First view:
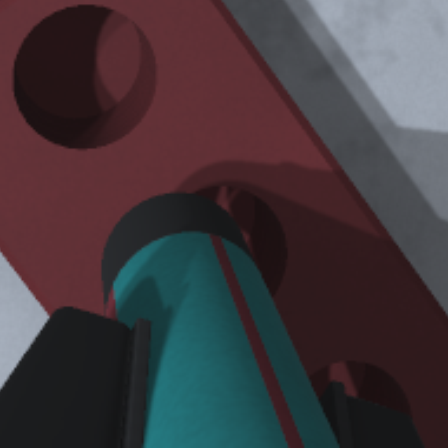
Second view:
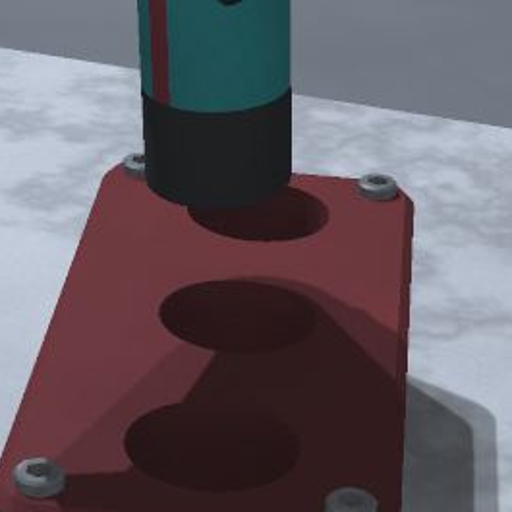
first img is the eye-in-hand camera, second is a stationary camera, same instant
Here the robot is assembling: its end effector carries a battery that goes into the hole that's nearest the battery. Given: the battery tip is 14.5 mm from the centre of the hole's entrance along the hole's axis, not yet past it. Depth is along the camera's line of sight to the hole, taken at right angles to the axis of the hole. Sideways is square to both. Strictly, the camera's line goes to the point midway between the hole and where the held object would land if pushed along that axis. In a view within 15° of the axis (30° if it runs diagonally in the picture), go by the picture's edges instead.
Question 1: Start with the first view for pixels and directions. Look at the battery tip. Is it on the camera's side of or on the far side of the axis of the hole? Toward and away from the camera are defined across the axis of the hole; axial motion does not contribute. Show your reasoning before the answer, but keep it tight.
The first view: tip at [174, 262], hole at [218, 257]
The second view: tip at [218, 178], hole at [237, 315]
Let g be the gap along the axis, d the offset away from the first view's camera, and s the offset to the right in the first view
s ≈ -5.5 mm
In the first view it looks -2.2 mm out along the axis: 0.36 g + 0.93 d + 0.05 s = -2.2
In the second view it looks 16.9 mm out along the axis: 0.89 g - 0.45 d - 0.11 s = 16.9
Solving: g = 14.4 mm, d = -7.7 mm
Final answer: Camera's side
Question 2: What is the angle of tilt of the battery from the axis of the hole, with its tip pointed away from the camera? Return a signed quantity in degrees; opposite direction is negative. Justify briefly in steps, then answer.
If it were straight, the battery would be seen about 20° from end-on
It's seen about 24° from end-on
Its back end leans 24 - 20 = 4° away from the camera, so its tip points towards the camera
Final answer: -4
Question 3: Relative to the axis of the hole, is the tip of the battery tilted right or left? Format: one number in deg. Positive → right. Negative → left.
3
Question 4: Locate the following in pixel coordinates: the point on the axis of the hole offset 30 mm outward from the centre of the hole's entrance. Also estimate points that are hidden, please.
[267, 346]
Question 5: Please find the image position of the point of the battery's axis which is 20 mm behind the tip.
[196, 342]
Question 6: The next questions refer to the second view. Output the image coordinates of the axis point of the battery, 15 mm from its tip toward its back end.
[215, 65]
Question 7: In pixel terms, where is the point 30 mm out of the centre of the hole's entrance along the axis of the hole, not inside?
[252, 88]
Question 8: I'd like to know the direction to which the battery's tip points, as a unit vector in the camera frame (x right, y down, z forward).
[0.01, 0.83, 0.56]
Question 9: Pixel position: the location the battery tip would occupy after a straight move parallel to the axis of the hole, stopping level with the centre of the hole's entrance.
[212, 282]
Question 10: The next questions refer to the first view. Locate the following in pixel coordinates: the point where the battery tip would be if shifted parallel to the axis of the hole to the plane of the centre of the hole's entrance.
[159, 227]
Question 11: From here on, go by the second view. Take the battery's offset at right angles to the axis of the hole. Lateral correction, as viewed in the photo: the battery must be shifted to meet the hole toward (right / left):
Right
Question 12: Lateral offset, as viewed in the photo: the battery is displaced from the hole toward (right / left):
Left
